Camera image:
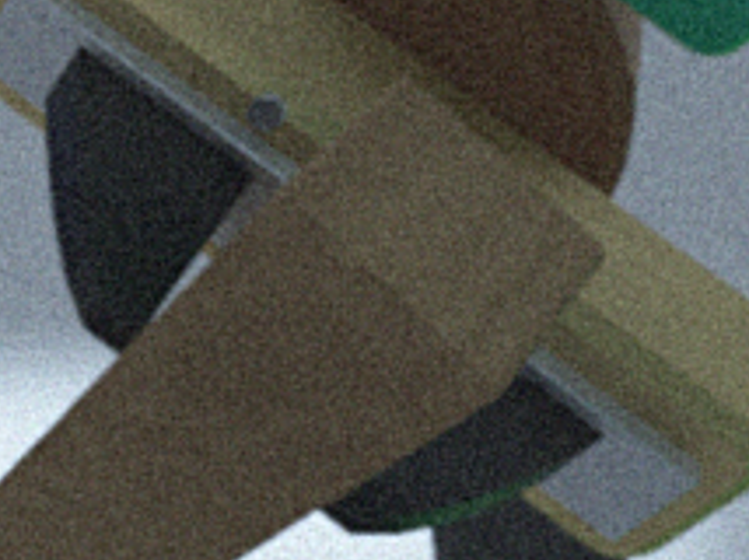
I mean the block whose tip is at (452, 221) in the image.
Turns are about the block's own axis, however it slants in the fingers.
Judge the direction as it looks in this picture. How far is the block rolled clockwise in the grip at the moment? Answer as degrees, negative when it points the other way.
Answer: 7
